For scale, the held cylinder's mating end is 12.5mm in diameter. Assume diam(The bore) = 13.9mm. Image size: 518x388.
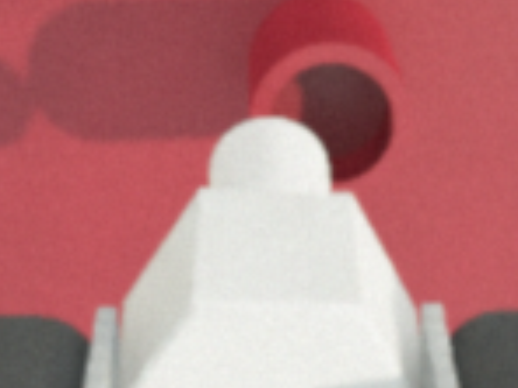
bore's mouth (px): (331, 123)
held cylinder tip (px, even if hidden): (268, 167)
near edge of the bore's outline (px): (324, 62)
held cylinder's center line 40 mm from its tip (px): (271, 357)
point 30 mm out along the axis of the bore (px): (347, 209)
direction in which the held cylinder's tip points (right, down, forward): [-0.03, -0.50, 0.87]
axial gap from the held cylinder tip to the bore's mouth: 6 mm
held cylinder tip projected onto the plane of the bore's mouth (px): (267, 151)

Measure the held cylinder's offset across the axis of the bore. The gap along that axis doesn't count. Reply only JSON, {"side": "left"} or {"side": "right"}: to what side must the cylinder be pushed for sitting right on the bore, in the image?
{"side": "right"}

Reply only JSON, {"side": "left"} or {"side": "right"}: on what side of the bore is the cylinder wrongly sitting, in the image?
{"side": "left"}

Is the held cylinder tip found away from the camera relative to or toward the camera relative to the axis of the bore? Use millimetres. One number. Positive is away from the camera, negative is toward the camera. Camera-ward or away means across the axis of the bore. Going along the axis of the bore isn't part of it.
2

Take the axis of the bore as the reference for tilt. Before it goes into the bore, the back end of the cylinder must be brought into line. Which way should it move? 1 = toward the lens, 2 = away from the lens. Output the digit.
1

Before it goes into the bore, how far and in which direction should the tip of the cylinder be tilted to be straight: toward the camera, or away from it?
7° away from the camera

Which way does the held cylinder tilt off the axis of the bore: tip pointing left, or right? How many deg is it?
right, 2 degrees

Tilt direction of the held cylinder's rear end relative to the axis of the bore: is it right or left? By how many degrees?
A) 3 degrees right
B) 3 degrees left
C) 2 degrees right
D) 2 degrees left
D
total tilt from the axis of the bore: 8 degrees
